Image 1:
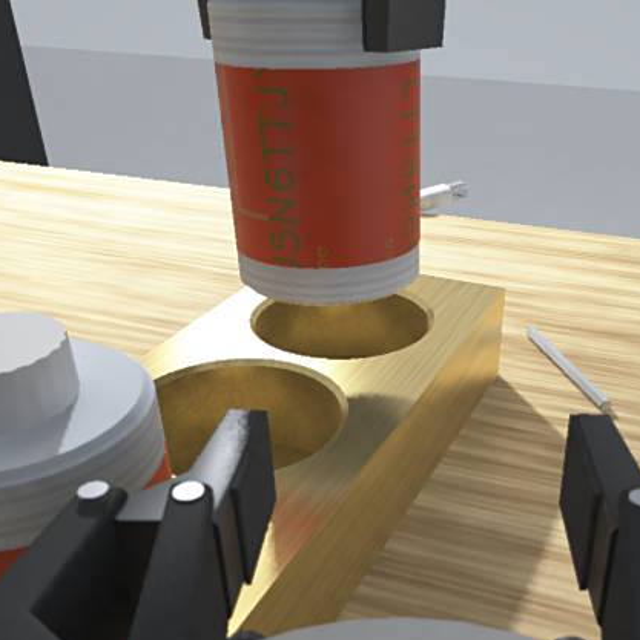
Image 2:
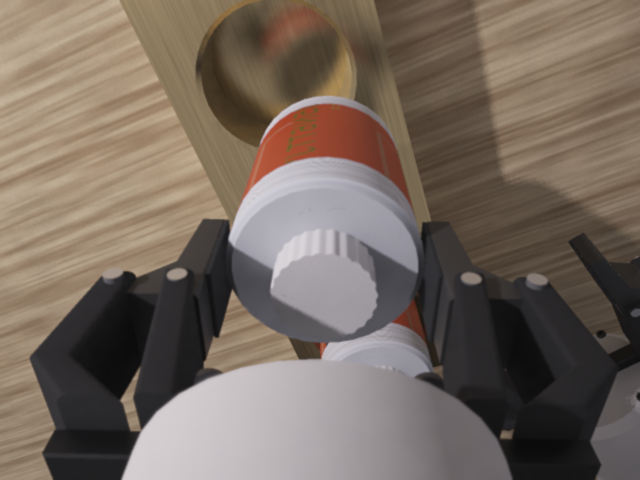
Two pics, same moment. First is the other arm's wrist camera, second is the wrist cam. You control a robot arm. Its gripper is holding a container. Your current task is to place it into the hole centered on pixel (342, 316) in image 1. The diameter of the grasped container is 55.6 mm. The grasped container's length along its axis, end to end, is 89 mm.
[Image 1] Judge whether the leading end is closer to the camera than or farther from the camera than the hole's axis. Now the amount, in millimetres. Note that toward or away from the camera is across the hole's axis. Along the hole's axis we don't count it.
31.8 mm closer

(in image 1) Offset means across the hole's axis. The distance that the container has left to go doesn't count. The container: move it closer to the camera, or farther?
Farther

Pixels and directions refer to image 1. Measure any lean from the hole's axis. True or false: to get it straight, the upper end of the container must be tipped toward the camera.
True

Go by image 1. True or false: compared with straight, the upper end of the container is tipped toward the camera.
False

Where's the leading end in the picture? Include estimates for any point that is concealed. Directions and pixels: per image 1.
[330, 275]

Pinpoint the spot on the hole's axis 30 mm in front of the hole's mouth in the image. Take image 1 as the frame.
[339, 236]

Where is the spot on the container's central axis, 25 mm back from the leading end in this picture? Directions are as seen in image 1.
[326, 194]

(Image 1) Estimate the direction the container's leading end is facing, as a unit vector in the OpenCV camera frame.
[0.00, 0.86, 0.51]

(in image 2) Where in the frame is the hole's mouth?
[276, 82]

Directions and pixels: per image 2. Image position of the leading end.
[327, 163]

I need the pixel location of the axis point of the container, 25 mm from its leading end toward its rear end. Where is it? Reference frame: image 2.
[326, 190]

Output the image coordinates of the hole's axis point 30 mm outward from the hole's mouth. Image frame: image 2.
[273, 105]

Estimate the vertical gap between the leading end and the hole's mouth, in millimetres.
28.7

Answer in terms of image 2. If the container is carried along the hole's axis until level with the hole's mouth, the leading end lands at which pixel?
[325, 136]

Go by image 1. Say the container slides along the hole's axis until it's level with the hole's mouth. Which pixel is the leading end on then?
[334, 357]

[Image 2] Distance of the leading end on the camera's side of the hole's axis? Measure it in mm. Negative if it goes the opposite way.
-23.8

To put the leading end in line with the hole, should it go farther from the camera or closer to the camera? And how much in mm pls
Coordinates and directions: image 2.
23.8 mm closer
